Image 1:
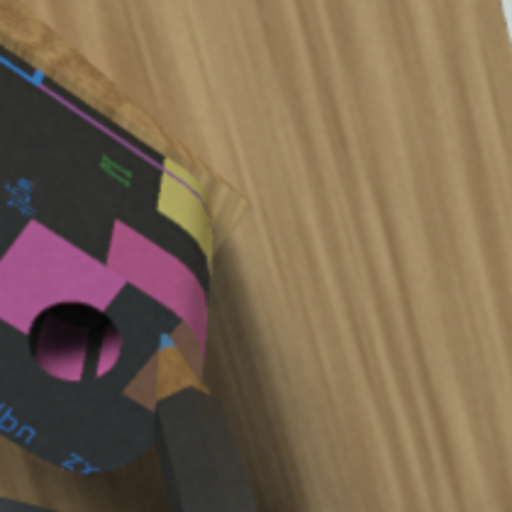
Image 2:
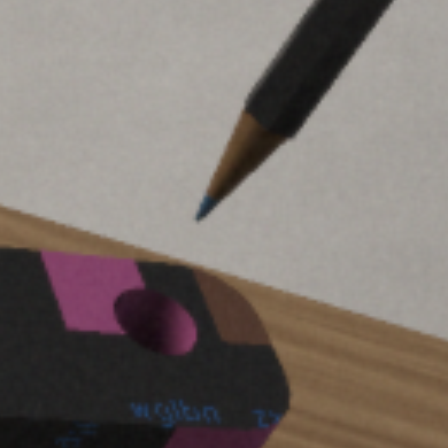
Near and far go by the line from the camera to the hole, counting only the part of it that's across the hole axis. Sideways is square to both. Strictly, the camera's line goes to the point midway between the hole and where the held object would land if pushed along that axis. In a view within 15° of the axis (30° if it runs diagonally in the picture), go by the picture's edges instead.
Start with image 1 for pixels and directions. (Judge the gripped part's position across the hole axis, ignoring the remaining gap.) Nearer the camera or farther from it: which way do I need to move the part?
Farther from it.
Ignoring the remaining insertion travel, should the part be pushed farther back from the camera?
Yes.
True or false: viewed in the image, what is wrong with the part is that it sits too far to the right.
True
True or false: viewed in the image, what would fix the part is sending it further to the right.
False
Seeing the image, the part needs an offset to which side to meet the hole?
The left
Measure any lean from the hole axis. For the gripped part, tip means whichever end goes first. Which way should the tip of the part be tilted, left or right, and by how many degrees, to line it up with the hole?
Right, 12 degrees
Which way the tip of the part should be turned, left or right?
It should be turned to the right.
